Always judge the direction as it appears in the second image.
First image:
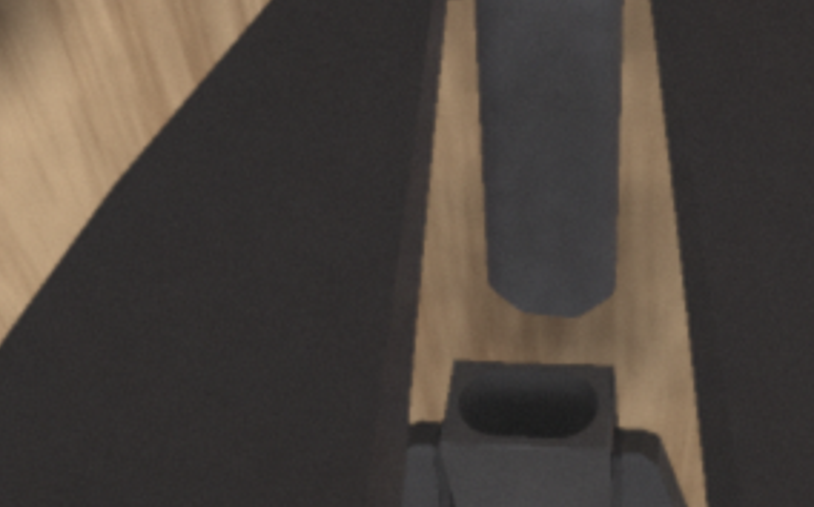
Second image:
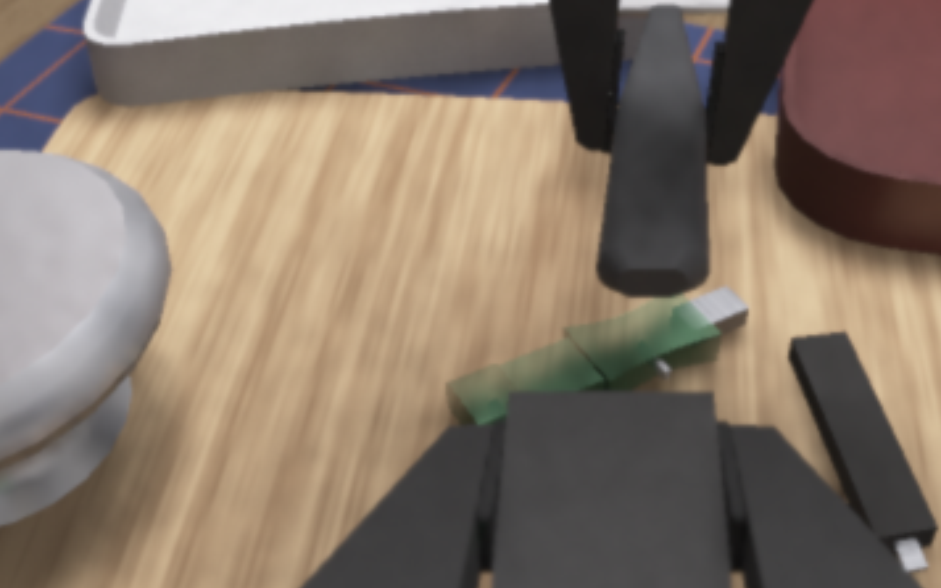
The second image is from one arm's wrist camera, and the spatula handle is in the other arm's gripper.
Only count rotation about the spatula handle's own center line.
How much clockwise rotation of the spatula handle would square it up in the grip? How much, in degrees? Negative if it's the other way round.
9
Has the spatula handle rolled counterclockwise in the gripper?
yes
